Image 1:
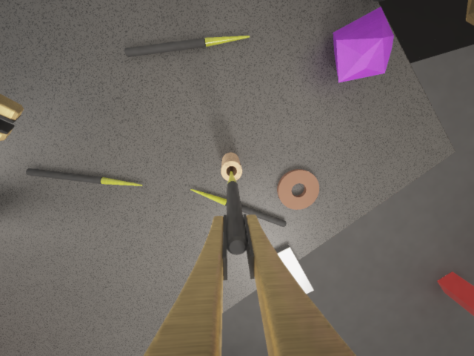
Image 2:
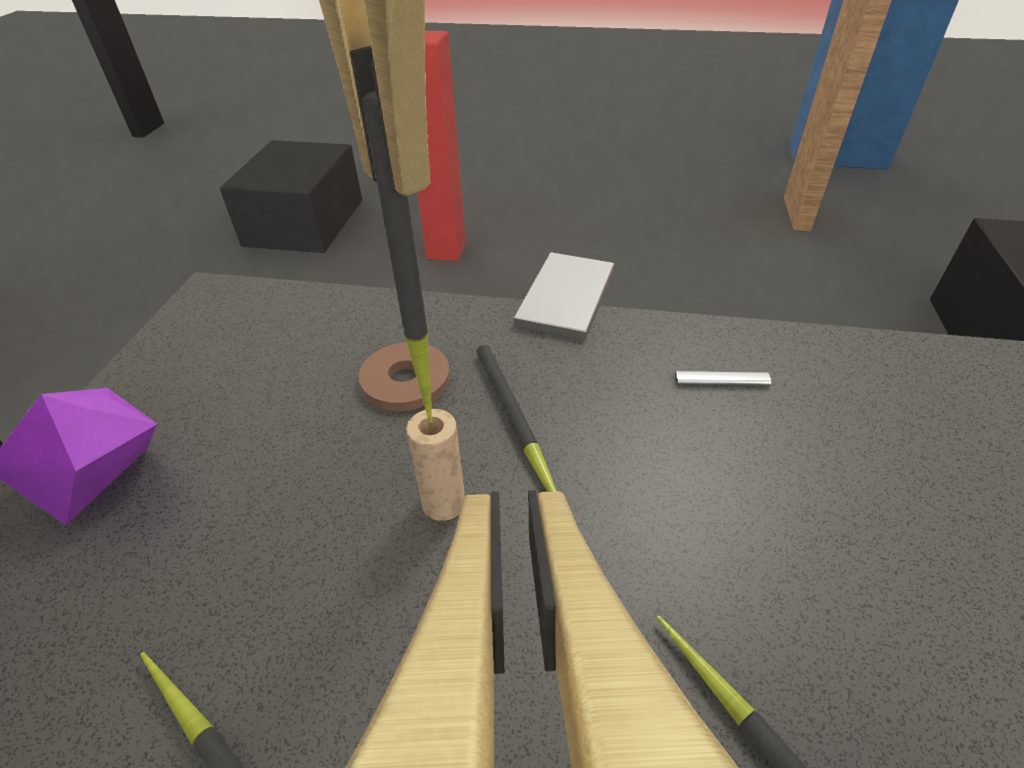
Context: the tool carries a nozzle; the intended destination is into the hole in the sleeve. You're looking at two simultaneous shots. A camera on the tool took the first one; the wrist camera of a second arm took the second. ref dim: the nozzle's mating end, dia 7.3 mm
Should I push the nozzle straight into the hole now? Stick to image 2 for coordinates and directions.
Yes. It's lined up and straight, so guide it straight in.
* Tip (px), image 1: (231, 171)
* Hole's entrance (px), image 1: (231, 171)
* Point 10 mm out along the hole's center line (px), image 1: (231, 174)
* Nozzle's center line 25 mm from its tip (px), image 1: (231, 179)
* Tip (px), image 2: (430, 420)
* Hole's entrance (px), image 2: (431, 425)
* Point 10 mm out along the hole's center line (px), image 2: (428, 407)
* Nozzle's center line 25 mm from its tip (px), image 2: (422, 371)
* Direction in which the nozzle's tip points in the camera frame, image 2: [0.01, 0.72, 0.70]
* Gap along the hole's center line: 0.0031 m
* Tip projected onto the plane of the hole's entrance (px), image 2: (431, 426)
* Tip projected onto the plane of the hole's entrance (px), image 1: (231, 171)
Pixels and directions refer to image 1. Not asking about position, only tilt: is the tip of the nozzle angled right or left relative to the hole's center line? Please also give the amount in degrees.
0°
